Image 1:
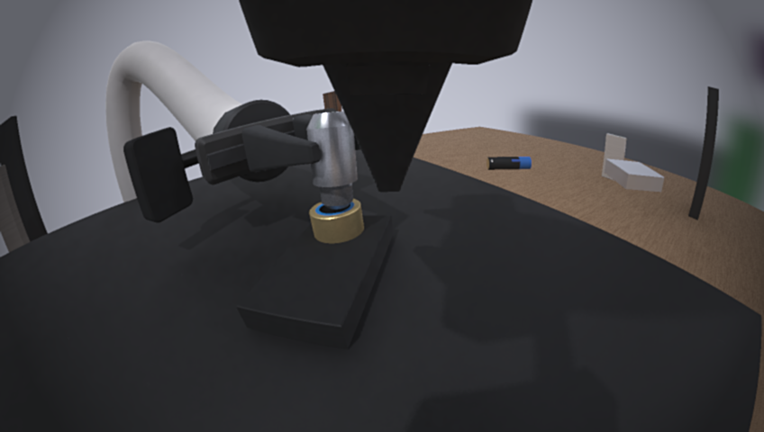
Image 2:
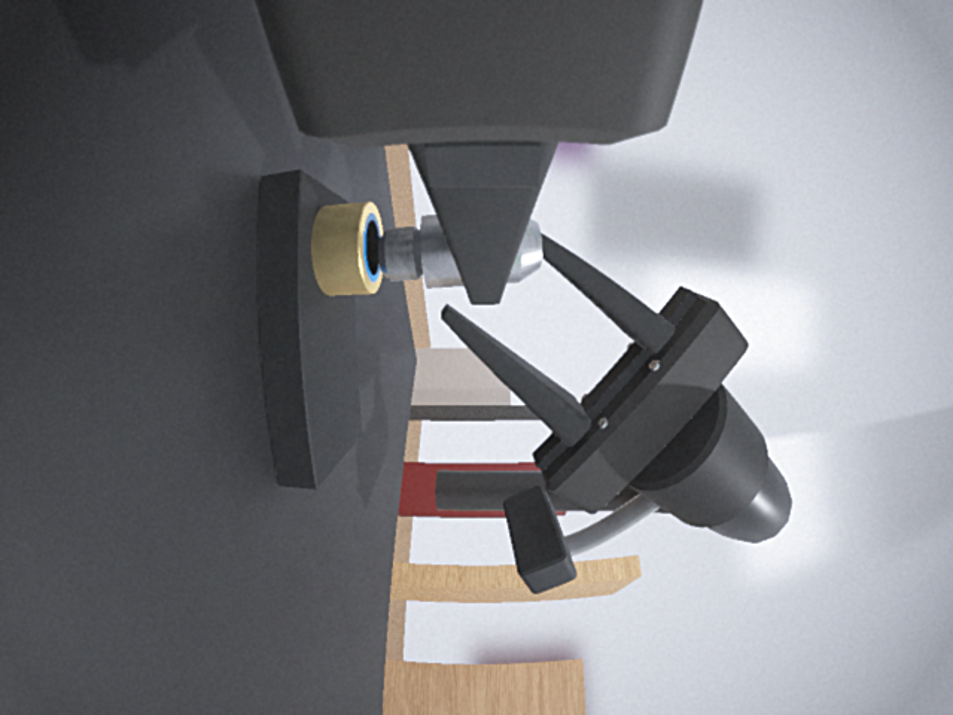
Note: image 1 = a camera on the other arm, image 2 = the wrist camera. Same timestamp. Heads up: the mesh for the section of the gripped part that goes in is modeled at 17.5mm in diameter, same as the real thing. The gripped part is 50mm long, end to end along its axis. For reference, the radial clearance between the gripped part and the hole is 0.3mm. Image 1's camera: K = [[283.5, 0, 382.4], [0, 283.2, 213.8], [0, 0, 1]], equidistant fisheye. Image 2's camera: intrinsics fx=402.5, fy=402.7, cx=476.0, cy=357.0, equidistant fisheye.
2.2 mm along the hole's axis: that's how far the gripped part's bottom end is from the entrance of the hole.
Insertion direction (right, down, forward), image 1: [0.10, 0.91, 0.41]
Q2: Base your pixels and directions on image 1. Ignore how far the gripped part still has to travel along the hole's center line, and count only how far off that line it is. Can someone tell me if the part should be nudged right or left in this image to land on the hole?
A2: It should be nudged left.
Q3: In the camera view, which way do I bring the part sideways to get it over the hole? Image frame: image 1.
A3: To the left
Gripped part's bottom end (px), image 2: (382, 255)
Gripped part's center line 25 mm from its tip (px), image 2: (459, 249)
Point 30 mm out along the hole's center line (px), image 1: (326, 155)
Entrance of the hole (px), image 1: (334, 207)
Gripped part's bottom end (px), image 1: (338, 205)
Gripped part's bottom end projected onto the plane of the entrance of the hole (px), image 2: (375, 256)
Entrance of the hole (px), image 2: (373, 247)
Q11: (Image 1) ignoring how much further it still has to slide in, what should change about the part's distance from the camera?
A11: make it farther
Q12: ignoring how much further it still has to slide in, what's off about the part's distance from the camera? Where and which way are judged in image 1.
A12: it's too close
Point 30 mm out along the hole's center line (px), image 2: (467, 244)
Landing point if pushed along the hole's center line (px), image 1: (338, 208)
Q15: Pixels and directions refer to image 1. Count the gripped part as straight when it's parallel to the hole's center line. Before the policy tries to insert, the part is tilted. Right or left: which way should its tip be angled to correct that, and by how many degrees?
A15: Right, 3 degrees
